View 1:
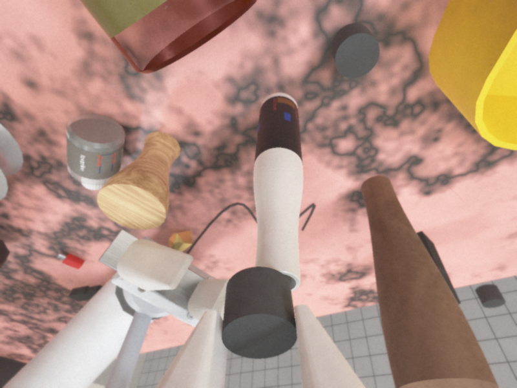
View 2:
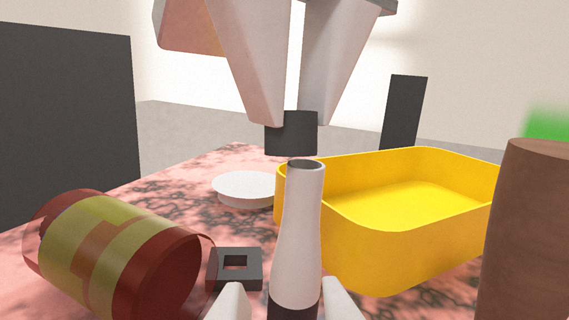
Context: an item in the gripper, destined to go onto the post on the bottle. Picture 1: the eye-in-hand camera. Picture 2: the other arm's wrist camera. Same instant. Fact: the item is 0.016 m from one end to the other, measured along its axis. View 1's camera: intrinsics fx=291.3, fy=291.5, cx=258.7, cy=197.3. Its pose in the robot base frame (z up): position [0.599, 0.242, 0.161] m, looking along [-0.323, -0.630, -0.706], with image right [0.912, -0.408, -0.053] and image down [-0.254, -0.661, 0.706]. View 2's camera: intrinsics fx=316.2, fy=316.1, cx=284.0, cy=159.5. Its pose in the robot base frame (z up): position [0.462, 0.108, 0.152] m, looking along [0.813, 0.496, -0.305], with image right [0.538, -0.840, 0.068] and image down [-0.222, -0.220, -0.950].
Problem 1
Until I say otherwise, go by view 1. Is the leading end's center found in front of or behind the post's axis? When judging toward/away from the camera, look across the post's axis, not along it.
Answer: in front

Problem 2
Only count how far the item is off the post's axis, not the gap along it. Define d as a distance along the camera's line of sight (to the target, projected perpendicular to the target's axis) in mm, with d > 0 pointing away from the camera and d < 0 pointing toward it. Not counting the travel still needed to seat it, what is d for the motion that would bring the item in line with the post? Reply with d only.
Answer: 2.5

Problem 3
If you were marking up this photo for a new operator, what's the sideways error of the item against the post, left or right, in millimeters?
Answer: Left, 5.9 mm

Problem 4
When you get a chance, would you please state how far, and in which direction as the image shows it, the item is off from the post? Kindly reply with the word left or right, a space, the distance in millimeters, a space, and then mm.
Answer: left 5.9 mm

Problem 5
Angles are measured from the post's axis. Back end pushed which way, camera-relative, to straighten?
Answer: Away from the camera.

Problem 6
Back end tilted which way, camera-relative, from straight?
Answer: Toward the camera.

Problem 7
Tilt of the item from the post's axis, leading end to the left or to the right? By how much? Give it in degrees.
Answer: left, 4°

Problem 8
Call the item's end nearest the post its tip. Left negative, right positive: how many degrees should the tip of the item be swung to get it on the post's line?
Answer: 4°
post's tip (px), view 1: (277, 283)
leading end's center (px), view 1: (258, 288)
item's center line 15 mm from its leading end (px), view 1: (259, 333)
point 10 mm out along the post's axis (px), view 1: (276, 313)
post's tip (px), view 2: (306, 164)
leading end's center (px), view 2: (290, 155)
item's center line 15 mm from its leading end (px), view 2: (291, 115)
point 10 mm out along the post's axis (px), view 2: (308, 139)
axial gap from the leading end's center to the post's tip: 0.0036 m
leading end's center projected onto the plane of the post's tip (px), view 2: (290, 163)
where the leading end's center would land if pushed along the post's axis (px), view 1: (259, 278)
